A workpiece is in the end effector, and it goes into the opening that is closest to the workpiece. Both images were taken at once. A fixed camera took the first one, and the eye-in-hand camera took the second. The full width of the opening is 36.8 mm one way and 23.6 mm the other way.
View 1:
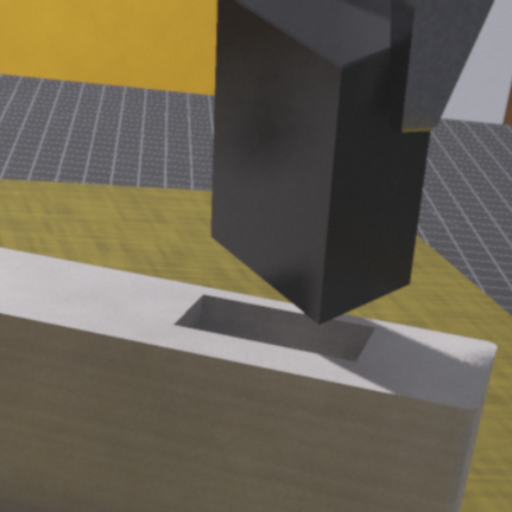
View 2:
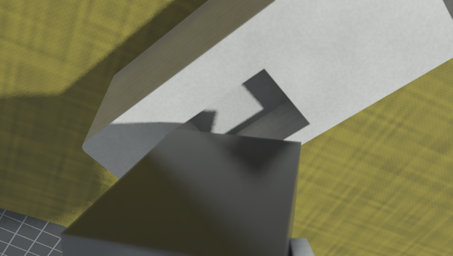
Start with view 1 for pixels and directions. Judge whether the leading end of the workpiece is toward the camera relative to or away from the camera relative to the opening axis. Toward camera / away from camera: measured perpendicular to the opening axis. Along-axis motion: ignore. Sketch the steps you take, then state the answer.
View 1: tip at [307, 261], opening at [275, 326]
View 2: tip at [234, 171], opening at [237, 129]
Let g be the gap along the axis, d the offset away from view 1's camera, and s the offset to the right in view 1
s ≈ 4.1 mm
In view 1 it looks 13.7 mm out along the axis: 0.95 g + 0.31 d = 13.7
In view 2 it looks -1.1 mm across the axis (right is positive): 0.71 d - 0.7 s = -1.1
Solving: g = 13.6 mm, d = 2.5 mm
So: Away

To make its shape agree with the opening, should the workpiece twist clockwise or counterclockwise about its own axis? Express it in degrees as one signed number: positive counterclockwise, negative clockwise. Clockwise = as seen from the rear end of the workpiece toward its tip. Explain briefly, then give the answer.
Across its tip, its midline runs from [264, 280] to [350, 243]
Matched to the opening, that would run from [294, 292] to [320, 231]
So it's rolled about 38° clockwise
So: +38

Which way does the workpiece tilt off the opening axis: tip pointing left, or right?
Right

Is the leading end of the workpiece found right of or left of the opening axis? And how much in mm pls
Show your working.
Tip at [307, 261], opening at [275, 326]
Gap along the axis ≈ 13.6 mm
Pushed straight in, it lands at [296, 325]
Its miss has a component of 20.6 px right
Scale that way ≈ 4.98 px/mm
Offset = 20.6 / 4.98 = 4.1 mm
So: Right, 4.1 mm

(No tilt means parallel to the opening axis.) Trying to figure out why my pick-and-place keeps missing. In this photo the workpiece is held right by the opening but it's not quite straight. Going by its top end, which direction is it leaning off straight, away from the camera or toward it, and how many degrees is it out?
Toward the camera, 21°

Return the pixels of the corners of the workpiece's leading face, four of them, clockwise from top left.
[213, 238], [297, 203], [406, 285], [319, 325]

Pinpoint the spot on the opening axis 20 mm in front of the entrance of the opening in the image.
[291, 231]

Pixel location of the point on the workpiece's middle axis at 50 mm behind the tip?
[325, 36]

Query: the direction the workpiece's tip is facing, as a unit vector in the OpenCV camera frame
[0.08, 0.72, 0.69]

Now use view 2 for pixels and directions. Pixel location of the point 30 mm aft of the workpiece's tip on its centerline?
[207, 227]

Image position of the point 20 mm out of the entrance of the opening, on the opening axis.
[238, 174]

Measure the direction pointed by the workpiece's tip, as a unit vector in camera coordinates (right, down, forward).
[0.21, -0.30, 0.93]

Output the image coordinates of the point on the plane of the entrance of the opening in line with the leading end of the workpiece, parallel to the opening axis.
[233, 142]
